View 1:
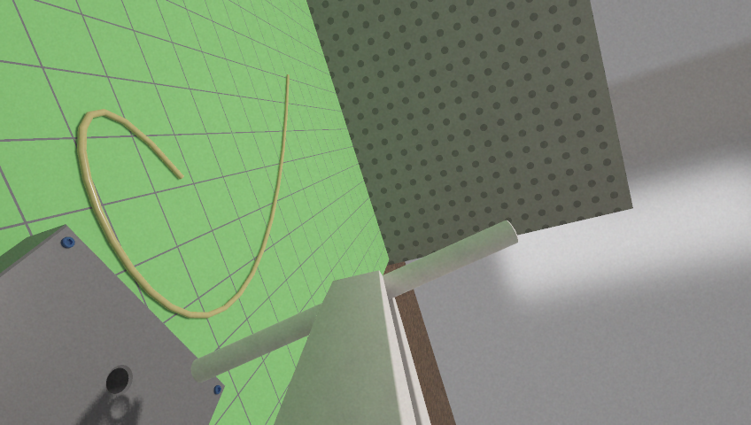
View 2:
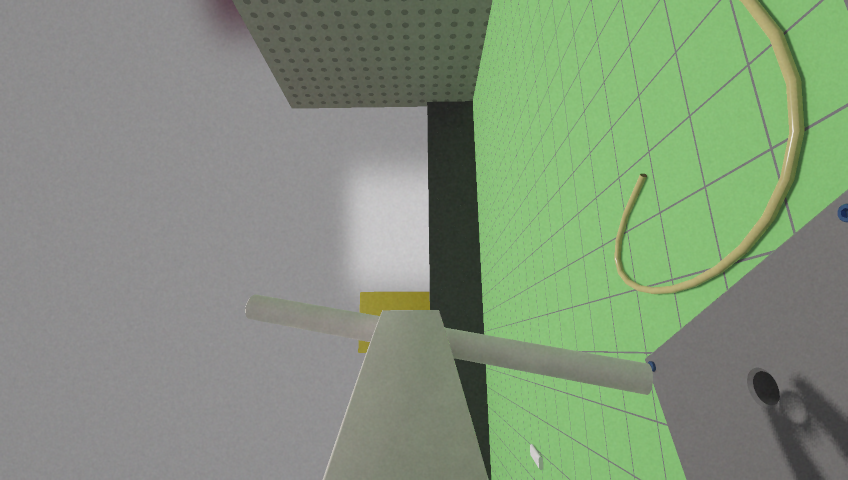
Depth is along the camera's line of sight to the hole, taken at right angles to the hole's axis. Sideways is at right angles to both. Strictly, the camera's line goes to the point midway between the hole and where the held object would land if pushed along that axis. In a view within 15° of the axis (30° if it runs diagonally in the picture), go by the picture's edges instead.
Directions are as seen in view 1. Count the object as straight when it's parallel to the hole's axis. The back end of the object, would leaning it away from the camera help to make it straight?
No

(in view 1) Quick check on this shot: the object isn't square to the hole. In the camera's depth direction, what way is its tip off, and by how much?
Toward the camera, 5.2°

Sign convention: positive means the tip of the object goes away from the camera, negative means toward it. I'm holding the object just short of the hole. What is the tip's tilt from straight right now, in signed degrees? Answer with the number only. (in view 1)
-5.2

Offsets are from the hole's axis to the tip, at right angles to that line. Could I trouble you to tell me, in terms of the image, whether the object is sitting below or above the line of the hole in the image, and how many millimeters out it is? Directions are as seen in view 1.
Below, 2 mm

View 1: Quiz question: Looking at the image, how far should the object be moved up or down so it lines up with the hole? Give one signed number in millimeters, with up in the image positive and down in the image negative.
+2 mm

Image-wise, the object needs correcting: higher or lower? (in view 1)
Higher

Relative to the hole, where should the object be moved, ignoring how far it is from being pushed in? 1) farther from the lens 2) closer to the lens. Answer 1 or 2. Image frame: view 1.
2

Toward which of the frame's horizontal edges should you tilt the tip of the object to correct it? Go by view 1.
Toward the top edge
